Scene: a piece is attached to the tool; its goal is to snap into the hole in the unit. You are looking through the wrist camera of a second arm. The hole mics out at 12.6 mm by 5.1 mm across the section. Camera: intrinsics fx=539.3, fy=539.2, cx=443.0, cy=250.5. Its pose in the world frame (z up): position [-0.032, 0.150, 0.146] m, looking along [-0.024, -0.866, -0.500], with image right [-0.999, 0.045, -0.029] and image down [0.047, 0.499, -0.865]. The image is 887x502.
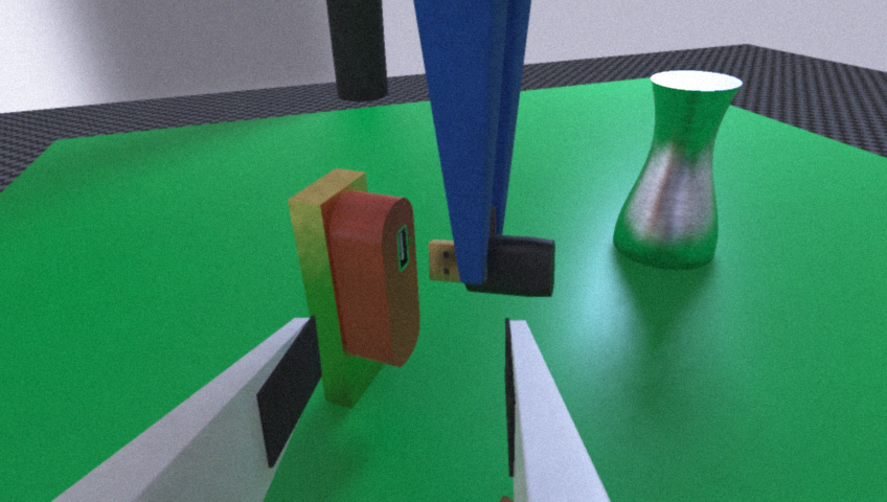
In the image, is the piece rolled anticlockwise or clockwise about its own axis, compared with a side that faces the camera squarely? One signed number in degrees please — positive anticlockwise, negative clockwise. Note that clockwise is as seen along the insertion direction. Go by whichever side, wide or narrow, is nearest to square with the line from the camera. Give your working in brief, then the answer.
Across its tip, its midline runs from (430, 240) to (432, 278)
Square to the camera, that would run from (432, 240) to (429, 279)
So it's rolled about 17° anticlockwise
=> 17
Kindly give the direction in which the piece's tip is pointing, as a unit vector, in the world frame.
[0.93, -0.36, -0.08]
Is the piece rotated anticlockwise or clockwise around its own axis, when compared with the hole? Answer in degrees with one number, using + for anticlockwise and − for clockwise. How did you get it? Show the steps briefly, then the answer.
Across its tip, its midline runs from (430, 240) to (432, 278)
Matched to the hole, that would run from (429, 242) to (433, 276)
So it's rolled about 14° clockwise
=> -14
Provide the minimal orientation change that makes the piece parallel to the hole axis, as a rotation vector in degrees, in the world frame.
[-2, -4, -4]
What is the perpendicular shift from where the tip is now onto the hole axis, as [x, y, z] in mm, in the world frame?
[-0.5, -1.1, 1.6]
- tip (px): (431, 259)
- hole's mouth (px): (402, 248)
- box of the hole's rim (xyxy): [397, 226, 407, 269]
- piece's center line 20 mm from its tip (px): (494, 264)
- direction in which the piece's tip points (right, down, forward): [-0.94, -0.06, 0.33]
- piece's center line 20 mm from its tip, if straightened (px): (493, 271)
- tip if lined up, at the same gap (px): (432, 253)
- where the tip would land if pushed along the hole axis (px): (401, 254)
